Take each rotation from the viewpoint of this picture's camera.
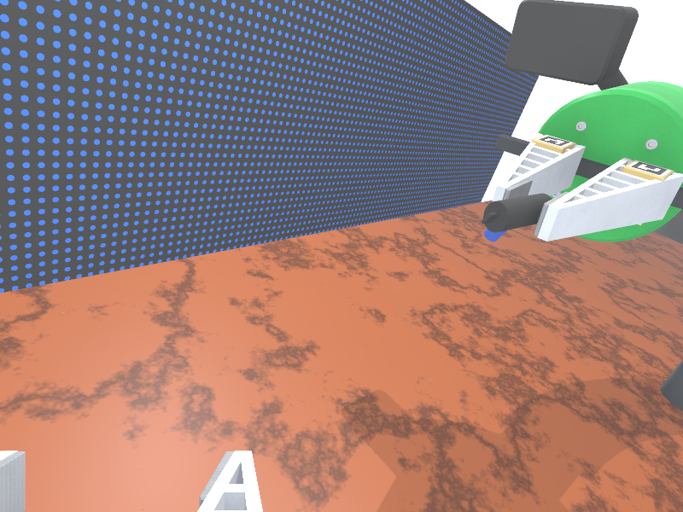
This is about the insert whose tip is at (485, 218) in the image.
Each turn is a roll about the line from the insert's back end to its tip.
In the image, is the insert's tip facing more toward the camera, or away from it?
Toward
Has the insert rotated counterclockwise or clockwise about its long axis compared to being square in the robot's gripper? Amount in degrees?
28° clockwise
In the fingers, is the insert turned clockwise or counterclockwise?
Clockwise
